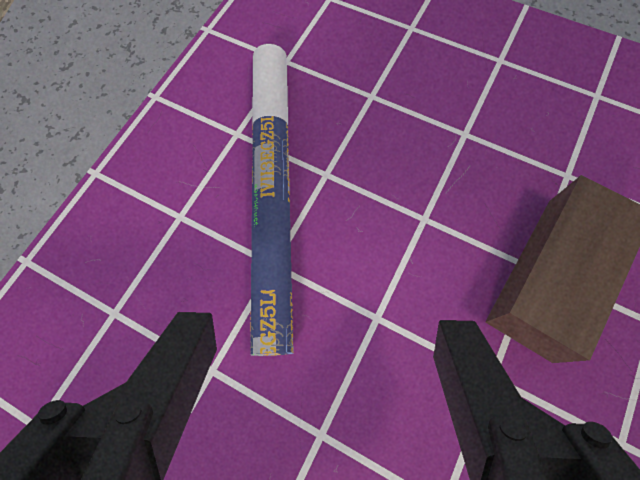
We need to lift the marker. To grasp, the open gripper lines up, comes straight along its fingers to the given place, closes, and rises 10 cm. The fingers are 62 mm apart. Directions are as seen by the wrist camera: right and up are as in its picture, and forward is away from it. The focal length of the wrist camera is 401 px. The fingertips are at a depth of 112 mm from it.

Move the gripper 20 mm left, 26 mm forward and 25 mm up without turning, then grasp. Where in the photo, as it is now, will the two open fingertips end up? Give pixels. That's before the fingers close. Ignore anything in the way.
[176, 244] and [353, 248]

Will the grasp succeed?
No.
